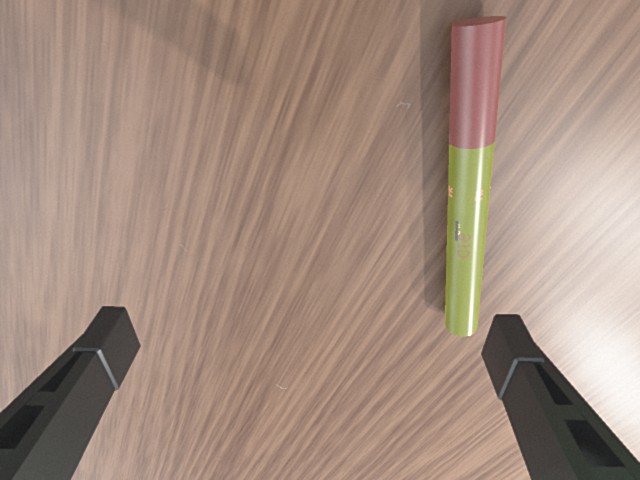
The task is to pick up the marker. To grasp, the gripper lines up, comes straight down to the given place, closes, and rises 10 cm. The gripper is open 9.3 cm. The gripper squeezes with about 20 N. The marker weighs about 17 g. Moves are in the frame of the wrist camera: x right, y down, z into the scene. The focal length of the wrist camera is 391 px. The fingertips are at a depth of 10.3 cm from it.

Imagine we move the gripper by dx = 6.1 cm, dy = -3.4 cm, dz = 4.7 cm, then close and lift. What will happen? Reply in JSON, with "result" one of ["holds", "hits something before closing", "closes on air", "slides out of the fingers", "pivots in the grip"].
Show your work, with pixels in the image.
Open fingertips: [349, 211] and [593, 214]
Their height above the table: 2.1 cm
Way in: clear.
Between the pads: nothing. They close 0.5 cm short of it.
Answer: {"result": "closes on air"}

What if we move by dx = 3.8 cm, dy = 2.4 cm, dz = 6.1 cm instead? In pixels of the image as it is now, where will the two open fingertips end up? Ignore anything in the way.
[291, 352] and [514, 357]
